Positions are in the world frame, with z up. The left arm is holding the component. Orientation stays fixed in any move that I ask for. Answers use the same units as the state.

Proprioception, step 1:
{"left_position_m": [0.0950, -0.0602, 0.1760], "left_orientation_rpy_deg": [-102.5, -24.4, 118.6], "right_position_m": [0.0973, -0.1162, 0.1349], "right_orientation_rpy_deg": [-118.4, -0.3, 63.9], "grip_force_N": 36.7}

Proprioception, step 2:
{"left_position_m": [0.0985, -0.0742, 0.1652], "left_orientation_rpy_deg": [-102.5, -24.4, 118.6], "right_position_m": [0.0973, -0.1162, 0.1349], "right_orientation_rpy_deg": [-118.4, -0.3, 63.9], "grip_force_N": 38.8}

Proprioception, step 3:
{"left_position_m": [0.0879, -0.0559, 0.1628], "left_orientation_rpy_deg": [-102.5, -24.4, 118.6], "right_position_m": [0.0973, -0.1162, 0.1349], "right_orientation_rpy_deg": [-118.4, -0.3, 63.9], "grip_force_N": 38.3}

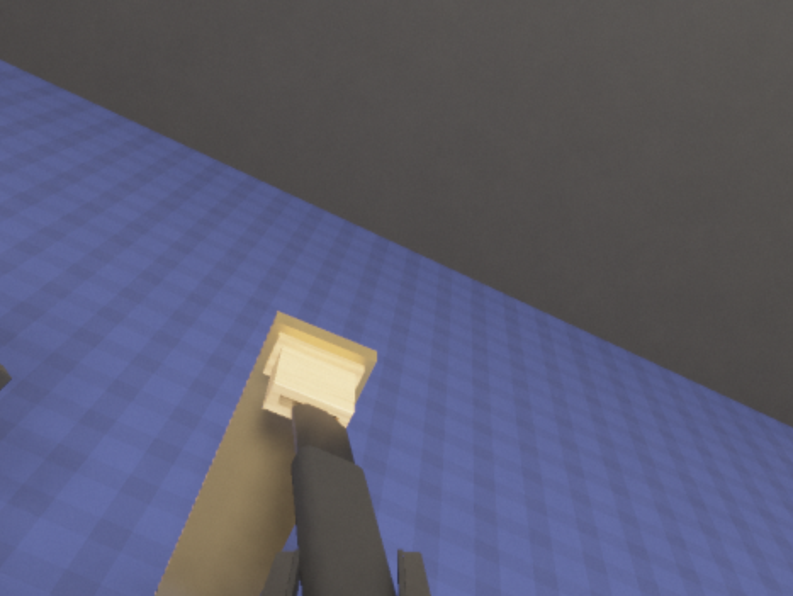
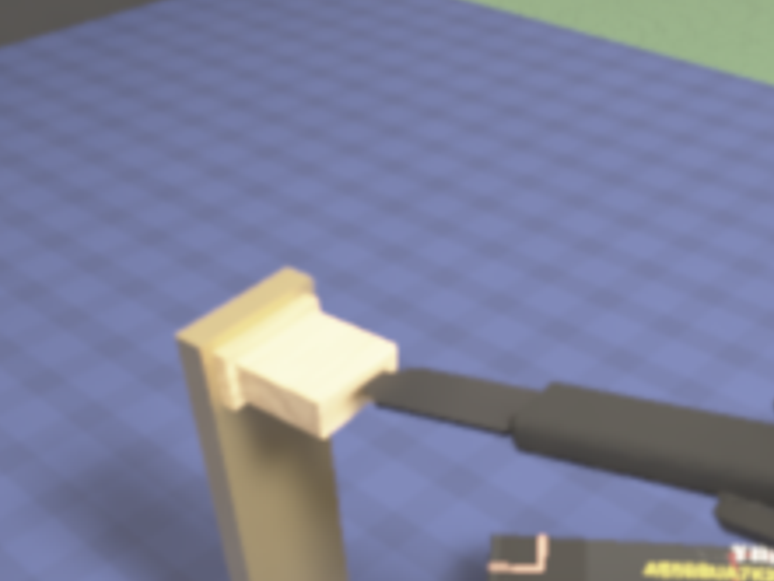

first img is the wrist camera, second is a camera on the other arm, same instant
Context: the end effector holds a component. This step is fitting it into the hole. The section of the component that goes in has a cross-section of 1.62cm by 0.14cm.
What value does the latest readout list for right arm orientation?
[-118.4, -0.3, 63.9]
